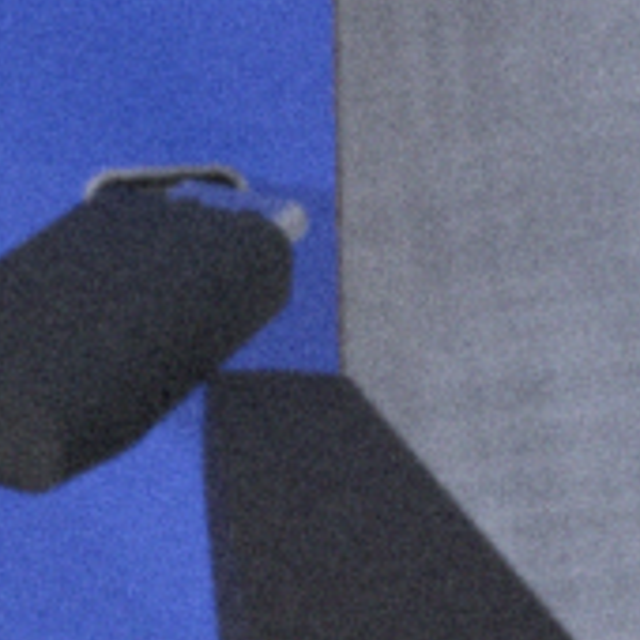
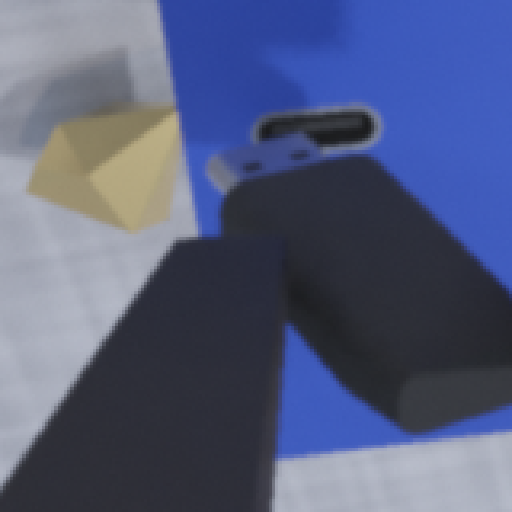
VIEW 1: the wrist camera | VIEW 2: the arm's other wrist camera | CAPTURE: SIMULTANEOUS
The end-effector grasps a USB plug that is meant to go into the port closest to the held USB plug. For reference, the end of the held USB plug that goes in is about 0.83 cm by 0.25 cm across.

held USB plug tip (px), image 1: (240, 209)
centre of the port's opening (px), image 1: (165, 197)
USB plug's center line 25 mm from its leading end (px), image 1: (36, 370)
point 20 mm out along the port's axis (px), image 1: (163, 347)
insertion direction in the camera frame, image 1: [0.03, -0.49, 0.87]
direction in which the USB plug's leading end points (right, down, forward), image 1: [0.44, -0.41, 0.80]
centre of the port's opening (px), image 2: (316, 130)
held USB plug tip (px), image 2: (258, 156)
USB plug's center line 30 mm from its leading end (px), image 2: (454, 367)
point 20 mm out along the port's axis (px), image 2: (320, 271)
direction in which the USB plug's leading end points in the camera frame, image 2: [-0.54, -0.47, 0.70]
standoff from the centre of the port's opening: 2.7 mm
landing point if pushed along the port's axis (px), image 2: (258, 138)
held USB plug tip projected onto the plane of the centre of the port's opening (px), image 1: (239, 191)
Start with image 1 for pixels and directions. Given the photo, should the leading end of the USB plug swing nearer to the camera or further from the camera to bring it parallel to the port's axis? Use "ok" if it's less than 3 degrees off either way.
nearer
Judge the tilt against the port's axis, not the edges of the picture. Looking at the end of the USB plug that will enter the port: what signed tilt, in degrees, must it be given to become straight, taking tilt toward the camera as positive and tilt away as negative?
4°
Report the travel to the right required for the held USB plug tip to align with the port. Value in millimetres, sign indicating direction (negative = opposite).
-4.3
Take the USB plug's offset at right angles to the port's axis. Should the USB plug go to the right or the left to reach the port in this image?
The left
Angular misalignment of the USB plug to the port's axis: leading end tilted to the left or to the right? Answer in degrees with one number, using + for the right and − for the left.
24
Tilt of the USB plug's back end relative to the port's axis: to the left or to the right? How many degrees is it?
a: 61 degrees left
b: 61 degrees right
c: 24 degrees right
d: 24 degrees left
d
